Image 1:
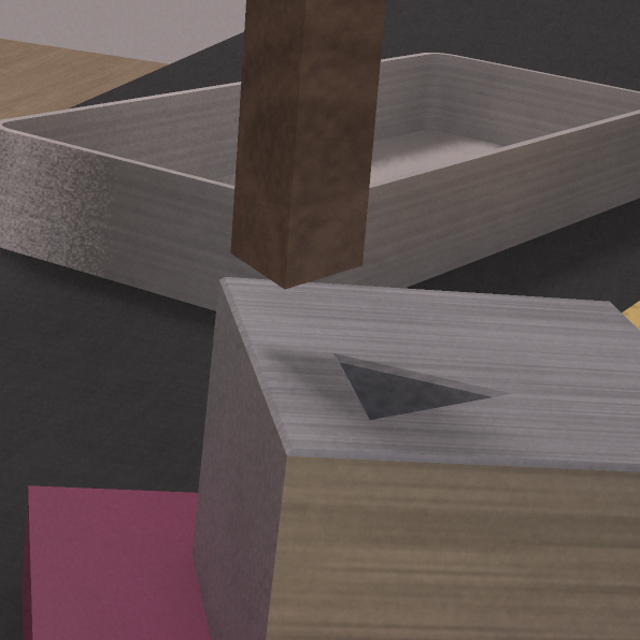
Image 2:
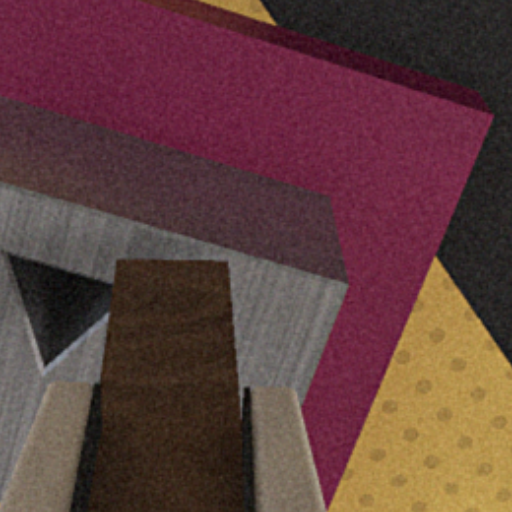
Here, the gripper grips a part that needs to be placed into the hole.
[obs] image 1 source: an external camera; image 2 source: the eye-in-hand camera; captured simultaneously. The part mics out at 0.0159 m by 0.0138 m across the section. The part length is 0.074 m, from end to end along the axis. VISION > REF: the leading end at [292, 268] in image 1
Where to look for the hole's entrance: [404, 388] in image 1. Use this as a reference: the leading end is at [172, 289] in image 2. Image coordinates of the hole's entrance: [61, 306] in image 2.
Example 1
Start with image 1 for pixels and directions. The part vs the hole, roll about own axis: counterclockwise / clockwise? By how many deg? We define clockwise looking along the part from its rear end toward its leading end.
Counterclockwise, 16°

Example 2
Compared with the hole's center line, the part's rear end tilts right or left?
Left

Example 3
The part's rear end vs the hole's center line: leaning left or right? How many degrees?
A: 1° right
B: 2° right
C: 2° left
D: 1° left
C

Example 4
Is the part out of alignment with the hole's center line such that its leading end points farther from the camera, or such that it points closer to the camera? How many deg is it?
0°

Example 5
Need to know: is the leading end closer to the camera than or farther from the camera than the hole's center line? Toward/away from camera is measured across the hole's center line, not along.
Farther

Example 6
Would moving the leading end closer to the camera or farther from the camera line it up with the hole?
Closer
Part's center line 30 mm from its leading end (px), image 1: [312, 9]
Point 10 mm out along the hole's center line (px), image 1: [416, 303]
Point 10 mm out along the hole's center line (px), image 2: [53, 335]
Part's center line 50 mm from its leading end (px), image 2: [167, 459]
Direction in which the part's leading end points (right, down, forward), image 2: [-0.03, -0.46, 0.89]
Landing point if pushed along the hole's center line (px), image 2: [174, 266]
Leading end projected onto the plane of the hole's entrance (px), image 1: [284, 340]

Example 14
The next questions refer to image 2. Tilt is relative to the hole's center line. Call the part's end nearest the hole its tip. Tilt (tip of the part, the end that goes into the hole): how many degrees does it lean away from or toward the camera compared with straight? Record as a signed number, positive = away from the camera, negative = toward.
2°

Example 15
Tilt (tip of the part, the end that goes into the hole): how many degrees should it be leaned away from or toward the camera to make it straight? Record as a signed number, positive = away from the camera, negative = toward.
-2°
